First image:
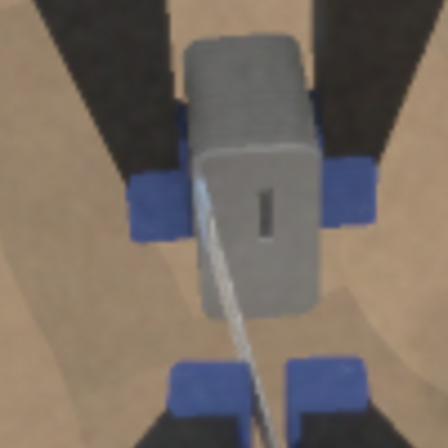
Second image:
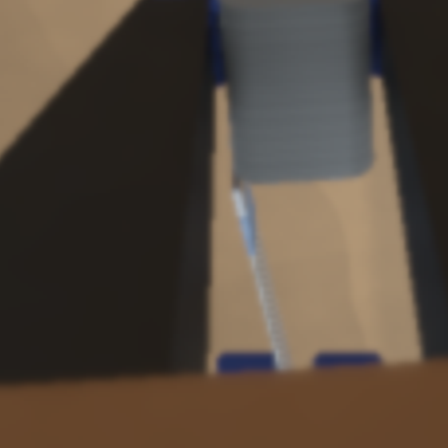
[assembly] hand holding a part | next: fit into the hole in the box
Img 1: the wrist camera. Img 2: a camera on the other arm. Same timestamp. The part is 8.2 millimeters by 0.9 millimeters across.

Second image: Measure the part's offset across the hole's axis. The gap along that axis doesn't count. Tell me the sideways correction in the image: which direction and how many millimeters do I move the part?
Right, 9 mm
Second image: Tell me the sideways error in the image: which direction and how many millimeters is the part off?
Left, 9 mm
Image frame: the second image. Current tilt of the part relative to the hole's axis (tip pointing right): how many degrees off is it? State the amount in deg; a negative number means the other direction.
-8
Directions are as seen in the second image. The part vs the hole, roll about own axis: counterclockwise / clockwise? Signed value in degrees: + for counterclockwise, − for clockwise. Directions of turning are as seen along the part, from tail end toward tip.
0
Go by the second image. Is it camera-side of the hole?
Yes.
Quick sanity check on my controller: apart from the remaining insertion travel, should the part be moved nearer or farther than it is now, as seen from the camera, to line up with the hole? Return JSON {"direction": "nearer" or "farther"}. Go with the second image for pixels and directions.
{"direction": "farther"}
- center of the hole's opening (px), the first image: [265, 215]
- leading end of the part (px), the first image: [195, 180]
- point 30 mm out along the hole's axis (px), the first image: [288, 388]
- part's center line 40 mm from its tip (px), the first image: [263, 421]
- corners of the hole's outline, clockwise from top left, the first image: [258, 191], [271, 190], [272, 238], [260, 239]
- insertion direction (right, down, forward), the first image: [-0.09, -0.65, 0.75]
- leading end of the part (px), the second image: [236, 167]
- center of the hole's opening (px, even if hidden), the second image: [308, 121]
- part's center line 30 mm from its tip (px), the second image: [281, 351]
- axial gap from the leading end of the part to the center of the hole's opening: 0 mm
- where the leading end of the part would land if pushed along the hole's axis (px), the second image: [236, 165]
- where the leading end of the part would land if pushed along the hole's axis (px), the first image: [195, 178]
